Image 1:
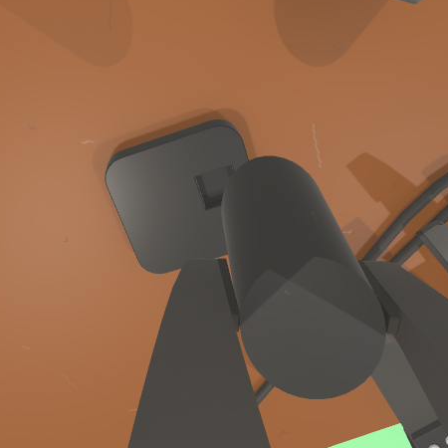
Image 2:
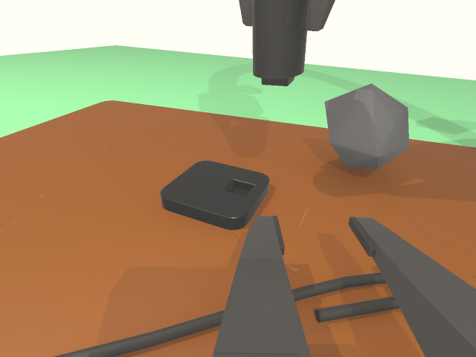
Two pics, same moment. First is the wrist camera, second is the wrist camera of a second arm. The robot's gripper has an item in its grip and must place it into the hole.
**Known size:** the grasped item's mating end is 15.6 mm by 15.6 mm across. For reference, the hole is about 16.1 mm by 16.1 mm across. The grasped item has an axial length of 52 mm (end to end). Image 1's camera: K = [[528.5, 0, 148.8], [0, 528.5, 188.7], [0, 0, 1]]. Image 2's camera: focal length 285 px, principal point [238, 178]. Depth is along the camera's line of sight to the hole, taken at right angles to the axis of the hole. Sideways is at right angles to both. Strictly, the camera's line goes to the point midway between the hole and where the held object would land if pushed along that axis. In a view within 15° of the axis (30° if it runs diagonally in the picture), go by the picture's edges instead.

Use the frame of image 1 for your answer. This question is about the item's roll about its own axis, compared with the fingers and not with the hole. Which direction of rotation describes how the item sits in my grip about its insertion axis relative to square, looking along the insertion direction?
Counterclockwise

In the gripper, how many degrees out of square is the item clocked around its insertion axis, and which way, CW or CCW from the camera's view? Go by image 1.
22° CCW

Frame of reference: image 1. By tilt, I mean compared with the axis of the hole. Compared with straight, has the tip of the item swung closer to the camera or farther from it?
closer

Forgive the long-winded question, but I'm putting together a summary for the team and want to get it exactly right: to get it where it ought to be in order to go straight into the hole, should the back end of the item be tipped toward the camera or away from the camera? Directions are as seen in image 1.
Toward

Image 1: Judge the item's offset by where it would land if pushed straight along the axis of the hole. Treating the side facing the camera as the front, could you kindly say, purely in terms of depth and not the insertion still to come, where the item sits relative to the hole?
In front of it

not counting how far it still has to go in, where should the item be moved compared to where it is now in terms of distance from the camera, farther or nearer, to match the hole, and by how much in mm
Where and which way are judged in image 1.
farther, 18.7 mm

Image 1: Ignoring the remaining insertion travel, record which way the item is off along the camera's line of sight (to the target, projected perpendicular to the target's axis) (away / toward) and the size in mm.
Toward, 18.7 mm

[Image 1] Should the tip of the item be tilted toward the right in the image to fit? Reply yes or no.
no

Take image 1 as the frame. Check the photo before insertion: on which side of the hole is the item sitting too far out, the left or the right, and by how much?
The right, 14.3 mm
